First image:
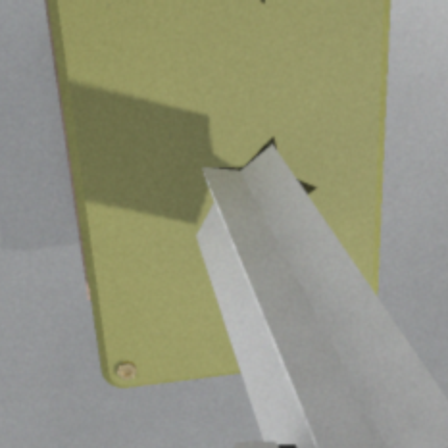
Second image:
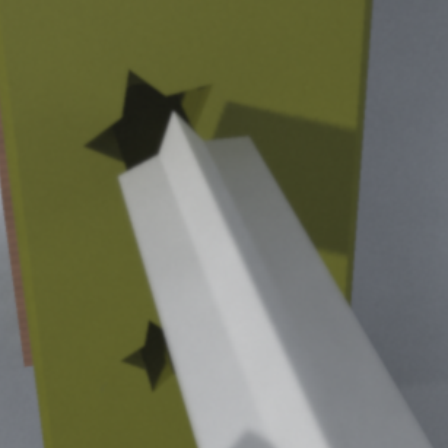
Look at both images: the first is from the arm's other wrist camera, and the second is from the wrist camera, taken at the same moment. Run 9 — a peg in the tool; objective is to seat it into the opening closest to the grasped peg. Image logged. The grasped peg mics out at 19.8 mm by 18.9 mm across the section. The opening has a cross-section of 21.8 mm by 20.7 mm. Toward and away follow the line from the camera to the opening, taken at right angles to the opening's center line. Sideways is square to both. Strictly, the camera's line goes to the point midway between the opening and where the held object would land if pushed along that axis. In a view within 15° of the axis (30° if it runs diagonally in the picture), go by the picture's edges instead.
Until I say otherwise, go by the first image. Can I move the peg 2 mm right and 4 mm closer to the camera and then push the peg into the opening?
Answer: No. That move goes the wrong way. Twist the peg 8° counterclockwise, as seen from its tail end. Move the peg 2 mm right and 4 mm farther from the camera. Then guide it straight in.
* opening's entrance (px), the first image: (255, 196)
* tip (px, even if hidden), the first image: (246, 200)
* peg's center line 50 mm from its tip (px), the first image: (306, 319)
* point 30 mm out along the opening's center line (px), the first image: (287, 260)
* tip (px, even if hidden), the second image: (185, 173)
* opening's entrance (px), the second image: (154, 135)
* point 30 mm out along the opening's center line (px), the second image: (186, 208)
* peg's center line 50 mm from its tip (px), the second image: (256, 339)
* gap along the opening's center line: 10 mm
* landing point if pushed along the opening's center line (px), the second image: (175, 152)
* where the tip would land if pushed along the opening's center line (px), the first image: (238, 182)
